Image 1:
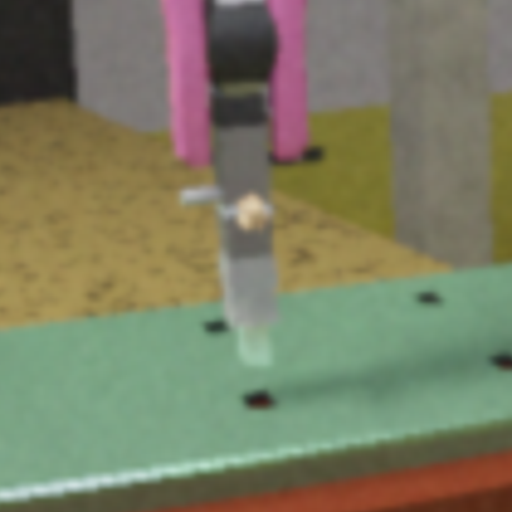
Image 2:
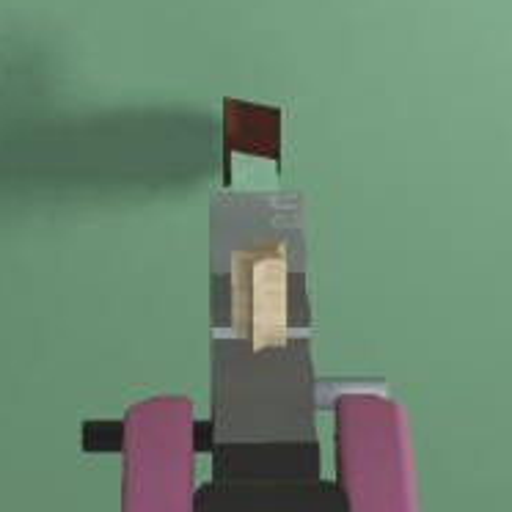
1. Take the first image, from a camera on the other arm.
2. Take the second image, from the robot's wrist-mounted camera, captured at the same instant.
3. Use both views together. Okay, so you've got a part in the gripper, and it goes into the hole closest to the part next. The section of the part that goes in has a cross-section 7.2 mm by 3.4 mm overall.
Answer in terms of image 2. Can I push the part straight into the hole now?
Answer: Yes. It's lined up and straight, so push it straight in.
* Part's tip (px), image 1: (254, 359)
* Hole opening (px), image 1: (258, 400)
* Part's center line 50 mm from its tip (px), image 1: (233, 19)
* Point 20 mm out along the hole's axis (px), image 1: (247, 271)
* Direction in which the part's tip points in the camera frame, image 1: [0.01, 0.96, 0.27]
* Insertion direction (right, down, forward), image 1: [0.01, 0.96, 0.27]
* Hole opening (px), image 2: (251, 142)
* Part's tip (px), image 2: (253, 187)
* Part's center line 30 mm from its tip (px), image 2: (263, 438)
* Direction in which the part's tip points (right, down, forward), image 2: [0.01, -0.57, 0.82]
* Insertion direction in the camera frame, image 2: [0.01, -0.57, 0.82]
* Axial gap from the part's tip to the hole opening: 6.5 mm
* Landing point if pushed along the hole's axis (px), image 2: (251, 142)
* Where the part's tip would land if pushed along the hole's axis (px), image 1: (258, 400)
